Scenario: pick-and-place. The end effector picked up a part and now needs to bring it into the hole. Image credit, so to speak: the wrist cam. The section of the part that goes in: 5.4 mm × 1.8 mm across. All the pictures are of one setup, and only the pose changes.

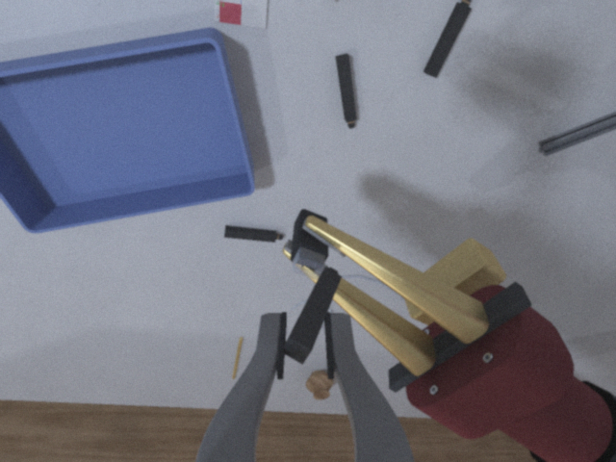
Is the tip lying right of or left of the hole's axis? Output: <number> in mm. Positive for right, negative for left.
10.9
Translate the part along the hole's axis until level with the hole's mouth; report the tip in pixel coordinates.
(333, 268)
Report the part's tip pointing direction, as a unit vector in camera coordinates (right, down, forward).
[0.28, -0.43, 0.86]

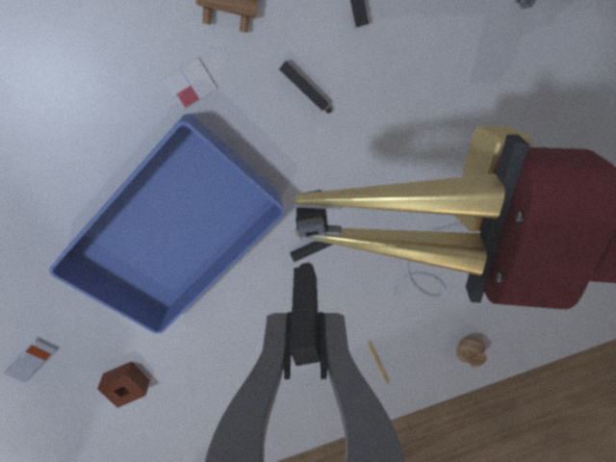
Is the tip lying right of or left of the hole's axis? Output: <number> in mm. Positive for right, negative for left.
-3.4
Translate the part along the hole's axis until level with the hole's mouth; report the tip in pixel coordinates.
(305, 235)
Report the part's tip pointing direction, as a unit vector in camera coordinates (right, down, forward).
[-0.01, -0.51, 0.86]

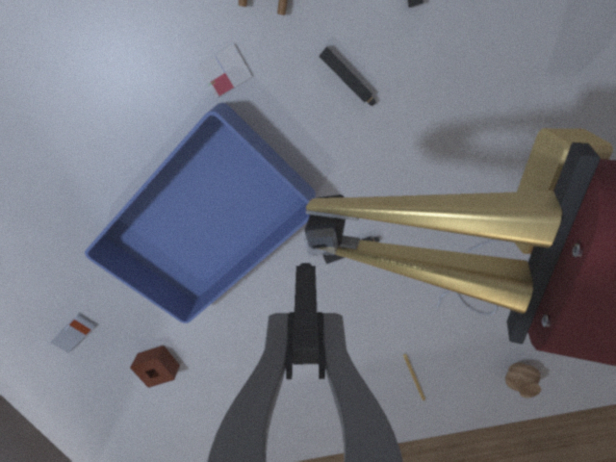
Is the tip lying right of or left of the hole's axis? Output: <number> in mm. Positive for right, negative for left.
-4.0
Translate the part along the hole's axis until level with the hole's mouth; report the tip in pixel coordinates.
(307, 259)
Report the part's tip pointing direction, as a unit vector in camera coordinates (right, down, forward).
[-0.01, -0.51, 0.86]

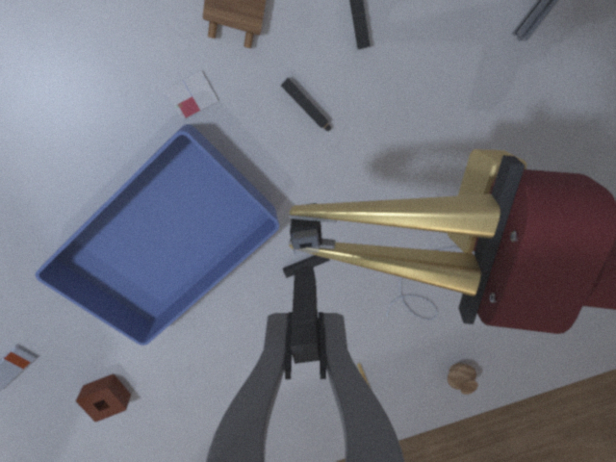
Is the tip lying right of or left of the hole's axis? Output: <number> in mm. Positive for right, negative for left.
0.0
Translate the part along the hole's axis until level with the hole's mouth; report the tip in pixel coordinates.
(305, 245)
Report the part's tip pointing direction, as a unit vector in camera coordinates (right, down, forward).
[-0.01, -0.46, 0.89]

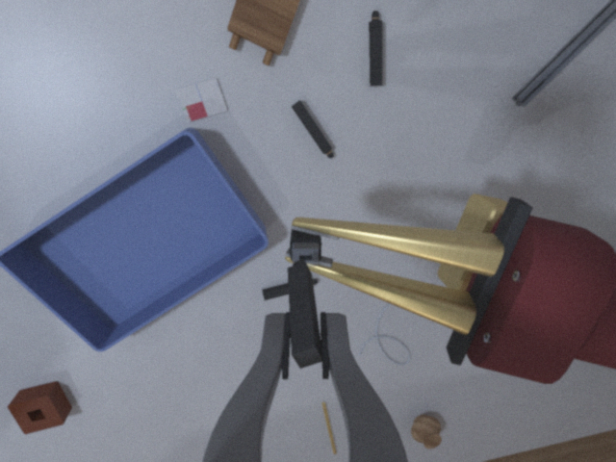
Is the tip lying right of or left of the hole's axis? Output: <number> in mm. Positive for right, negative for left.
-3.1
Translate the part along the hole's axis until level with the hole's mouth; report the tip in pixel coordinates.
(299, 250)
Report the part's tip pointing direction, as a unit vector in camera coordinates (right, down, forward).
[-0.08, -0.55, 0.83]

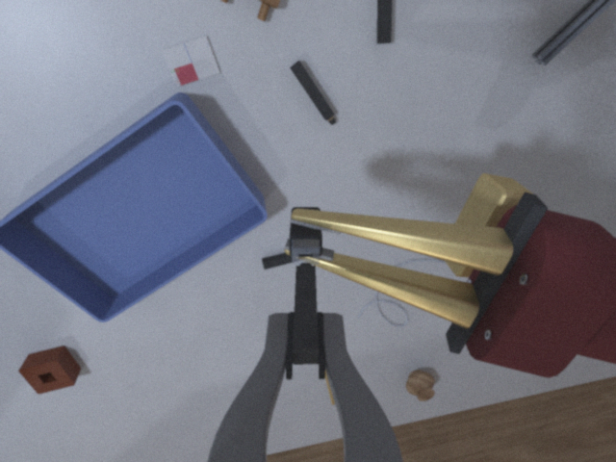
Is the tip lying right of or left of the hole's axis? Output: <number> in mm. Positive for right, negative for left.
0.0
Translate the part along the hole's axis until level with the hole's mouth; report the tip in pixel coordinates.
(305, 256)
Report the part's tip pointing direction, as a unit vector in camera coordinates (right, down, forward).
[-0.01, -0.51, 0.86]

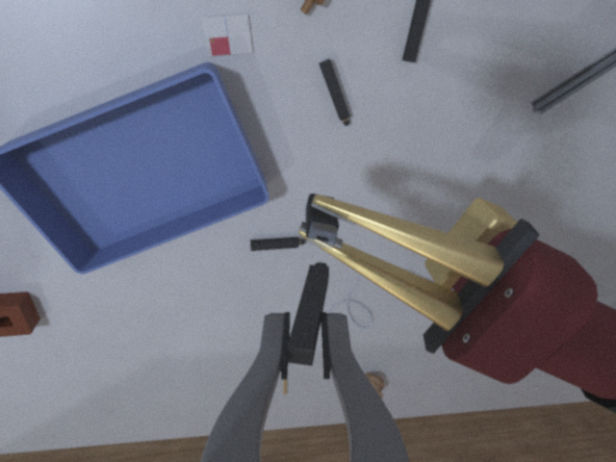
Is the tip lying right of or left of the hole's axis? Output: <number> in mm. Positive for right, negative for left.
-1.4
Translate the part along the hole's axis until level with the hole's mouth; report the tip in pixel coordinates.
(320, 238)
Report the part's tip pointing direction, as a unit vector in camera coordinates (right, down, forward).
[0.16, -0.52, 0.84]

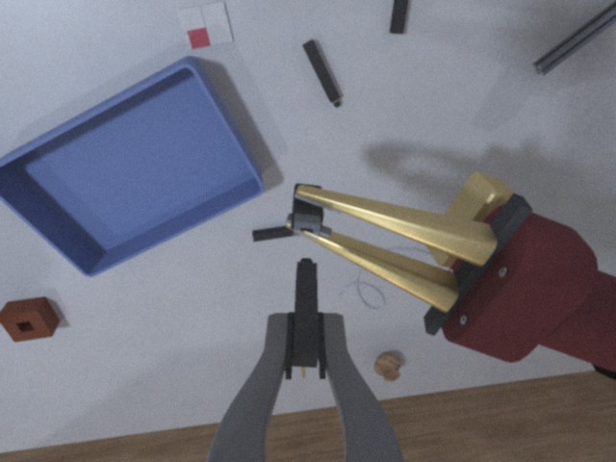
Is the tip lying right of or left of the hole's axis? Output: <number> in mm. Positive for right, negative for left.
-0.2
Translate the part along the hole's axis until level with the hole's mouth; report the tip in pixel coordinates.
(306, 233)
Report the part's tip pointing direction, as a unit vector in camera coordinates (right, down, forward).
[0.00, -0.58, 0.82]
